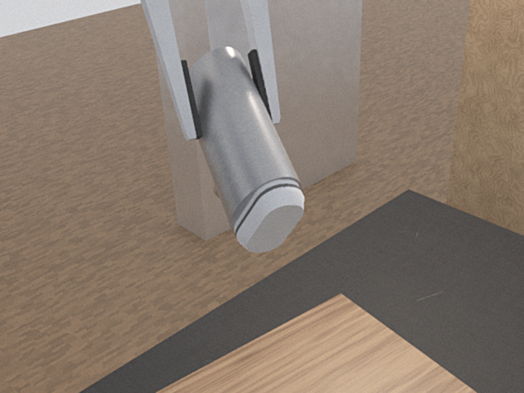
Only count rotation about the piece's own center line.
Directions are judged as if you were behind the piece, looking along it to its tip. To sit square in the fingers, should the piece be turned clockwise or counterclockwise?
clockwise
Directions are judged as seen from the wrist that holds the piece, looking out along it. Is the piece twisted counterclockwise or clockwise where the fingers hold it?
counterclockwise
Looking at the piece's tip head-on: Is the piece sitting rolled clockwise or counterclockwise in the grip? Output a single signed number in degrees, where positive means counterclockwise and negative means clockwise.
-21
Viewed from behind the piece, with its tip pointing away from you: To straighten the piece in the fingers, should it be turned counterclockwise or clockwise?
clockwise
